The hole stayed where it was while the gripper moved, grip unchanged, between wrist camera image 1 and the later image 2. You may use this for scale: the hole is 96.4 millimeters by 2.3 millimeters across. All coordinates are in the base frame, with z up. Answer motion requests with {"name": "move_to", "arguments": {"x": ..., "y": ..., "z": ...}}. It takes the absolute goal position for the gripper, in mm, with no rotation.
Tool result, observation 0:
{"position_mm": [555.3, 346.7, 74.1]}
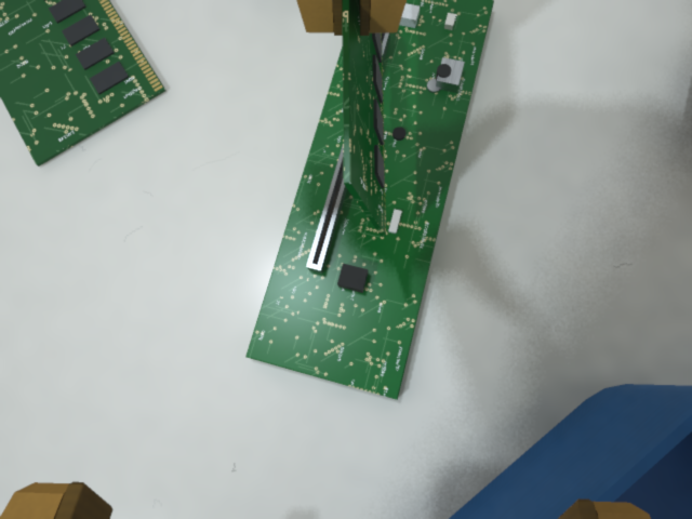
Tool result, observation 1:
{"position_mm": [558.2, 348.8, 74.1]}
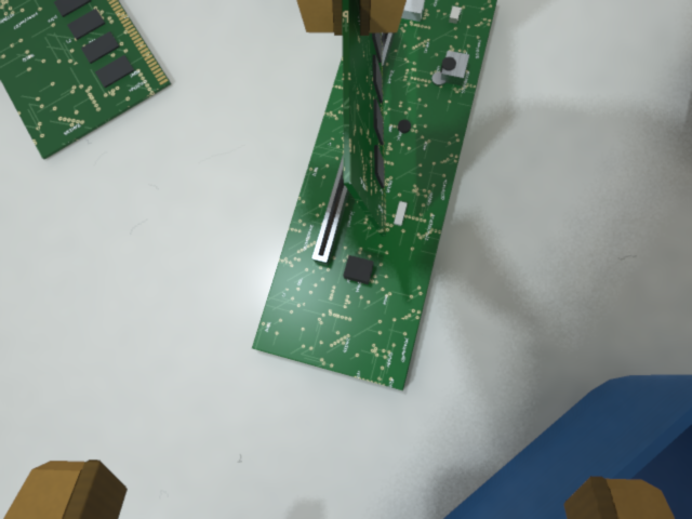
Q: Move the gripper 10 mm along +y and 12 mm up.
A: {"name": "move_to", "arguments": {"x": 558.2, "y": 358.8, "z": 86.1}}
